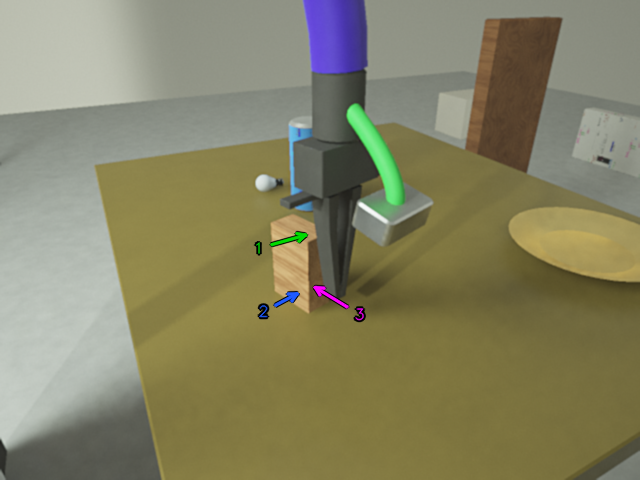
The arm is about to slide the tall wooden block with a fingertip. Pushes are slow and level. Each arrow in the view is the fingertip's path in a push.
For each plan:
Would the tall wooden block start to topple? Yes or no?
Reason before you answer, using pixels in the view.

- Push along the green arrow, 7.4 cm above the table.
Center of mass: [300, 263]
Path: [271, 244] to [305, 235]
The push is 7.4 cm up, and the edge of the base is 1.6 cm past the center of mass.
Tipping takes table friction over about 0.2, and most tables have more.
Answer: Yes
